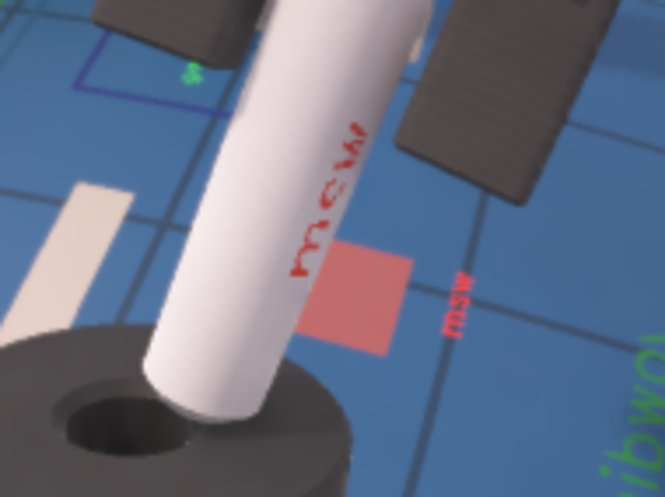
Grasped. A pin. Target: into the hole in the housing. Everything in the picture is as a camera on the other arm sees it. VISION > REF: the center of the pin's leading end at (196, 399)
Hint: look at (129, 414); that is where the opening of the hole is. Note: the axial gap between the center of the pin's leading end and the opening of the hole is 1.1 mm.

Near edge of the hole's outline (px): (127, 448)

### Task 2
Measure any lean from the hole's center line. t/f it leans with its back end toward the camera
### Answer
true

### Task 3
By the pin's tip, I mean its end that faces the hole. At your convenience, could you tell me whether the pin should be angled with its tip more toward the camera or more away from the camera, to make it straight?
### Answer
Toward
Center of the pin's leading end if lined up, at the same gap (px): (130, 403)
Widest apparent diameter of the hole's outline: 129 px
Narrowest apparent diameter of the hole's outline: 64 px
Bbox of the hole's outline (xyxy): [65, 384, 194, 448]
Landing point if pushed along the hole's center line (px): (196, 410)

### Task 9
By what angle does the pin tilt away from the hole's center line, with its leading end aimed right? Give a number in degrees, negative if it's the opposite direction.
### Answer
-16

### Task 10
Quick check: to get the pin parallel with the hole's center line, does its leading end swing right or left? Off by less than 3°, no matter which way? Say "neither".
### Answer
Right
